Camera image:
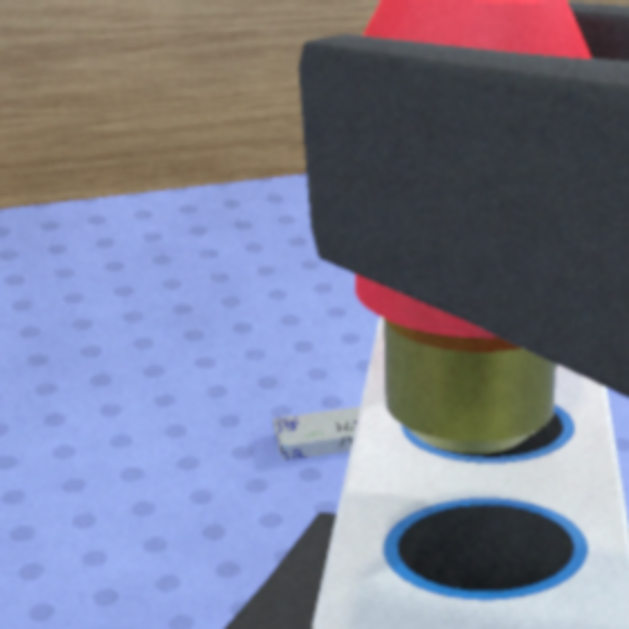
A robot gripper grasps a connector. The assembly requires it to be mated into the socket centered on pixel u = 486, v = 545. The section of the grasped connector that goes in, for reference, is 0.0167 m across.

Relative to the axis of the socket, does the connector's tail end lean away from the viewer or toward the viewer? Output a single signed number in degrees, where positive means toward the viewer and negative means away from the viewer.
1

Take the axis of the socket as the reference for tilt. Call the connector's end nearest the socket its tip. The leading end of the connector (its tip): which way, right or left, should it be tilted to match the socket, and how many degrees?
Right, 2°

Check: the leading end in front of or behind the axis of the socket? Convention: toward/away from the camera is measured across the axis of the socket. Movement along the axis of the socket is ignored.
Behind

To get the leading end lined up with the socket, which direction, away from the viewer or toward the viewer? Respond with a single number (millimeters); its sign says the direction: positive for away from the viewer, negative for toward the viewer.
-12

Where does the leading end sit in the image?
(469, 426)

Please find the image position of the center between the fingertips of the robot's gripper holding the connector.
(422, 118)

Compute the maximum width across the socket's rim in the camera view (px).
177 px

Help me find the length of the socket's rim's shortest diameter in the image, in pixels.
88 px

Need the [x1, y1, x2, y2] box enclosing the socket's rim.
[397, 504, 574, 592]

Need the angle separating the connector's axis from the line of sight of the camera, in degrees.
64°

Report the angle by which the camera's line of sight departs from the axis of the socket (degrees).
60°

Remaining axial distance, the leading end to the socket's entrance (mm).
7 mm

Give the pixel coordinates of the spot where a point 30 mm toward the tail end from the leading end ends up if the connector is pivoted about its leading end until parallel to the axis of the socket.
(465, 114)
